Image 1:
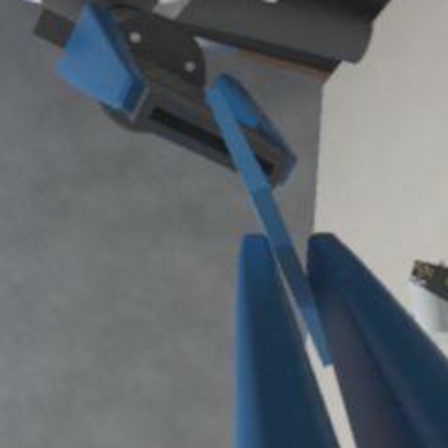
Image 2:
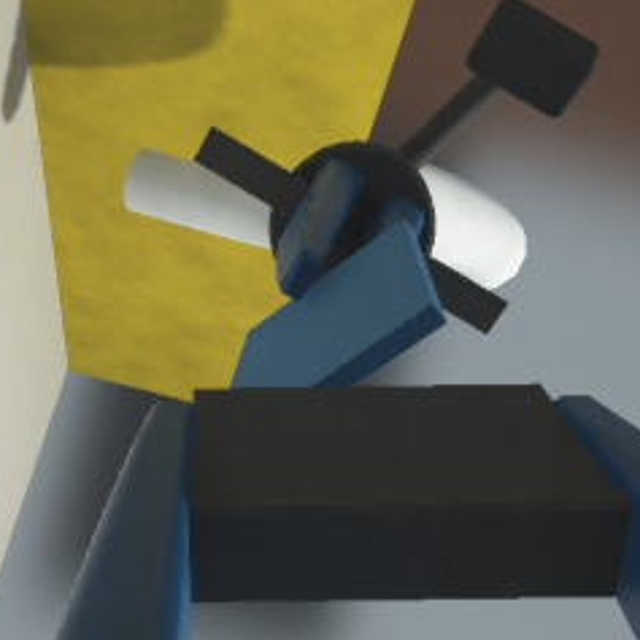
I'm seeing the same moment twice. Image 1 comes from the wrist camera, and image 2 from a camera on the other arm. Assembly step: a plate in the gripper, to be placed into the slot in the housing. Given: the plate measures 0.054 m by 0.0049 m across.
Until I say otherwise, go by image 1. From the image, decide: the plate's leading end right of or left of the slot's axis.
Right

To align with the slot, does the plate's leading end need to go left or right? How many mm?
Left, 6.5 mm

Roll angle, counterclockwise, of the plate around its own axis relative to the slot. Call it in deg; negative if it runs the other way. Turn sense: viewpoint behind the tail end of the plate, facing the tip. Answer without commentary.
-38

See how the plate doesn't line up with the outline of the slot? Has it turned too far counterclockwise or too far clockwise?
clockwise

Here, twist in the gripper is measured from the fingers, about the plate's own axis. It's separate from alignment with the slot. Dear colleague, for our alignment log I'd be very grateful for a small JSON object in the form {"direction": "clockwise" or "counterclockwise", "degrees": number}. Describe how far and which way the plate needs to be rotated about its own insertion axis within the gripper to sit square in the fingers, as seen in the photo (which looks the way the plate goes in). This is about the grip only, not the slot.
{"direction": "clockwise", "degrees": 23}

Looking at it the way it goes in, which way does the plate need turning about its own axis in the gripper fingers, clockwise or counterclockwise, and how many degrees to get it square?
23° clockwise

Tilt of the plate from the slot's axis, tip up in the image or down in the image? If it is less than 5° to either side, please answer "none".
none

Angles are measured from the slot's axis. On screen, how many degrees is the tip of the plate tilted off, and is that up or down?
2°, up

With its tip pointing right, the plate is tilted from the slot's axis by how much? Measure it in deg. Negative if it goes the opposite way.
9

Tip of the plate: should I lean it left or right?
Left.

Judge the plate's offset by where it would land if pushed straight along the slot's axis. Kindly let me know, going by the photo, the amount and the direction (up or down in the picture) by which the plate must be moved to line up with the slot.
Up, 2.8 mm

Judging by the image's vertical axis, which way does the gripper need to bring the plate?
Up

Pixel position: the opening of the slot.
[214, 142]

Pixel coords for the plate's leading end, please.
[239, 155]

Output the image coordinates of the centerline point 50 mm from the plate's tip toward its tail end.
[263, 207]

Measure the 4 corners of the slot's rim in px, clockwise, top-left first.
[154, 105], [276, 164], [269, 176], [148, 118]

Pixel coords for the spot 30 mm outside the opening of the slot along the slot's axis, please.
[238, 164]

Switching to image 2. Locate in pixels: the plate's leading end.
[321, 394]

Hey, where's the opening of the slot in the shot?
[365, 420]

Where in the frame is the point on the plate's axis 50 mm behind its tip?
[326, 327]

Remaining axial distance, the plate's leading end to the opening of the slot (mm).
10.3 mm

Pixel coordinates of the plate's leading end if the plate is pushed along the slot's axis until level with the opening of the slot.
[327, 417]

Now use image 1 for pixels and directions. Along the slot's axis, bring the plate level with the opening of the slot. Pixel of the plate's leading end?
[231, 148]

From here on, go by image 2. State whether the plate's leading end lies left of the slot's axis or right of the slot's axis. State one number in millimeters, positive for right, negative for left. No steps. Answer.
-6.6
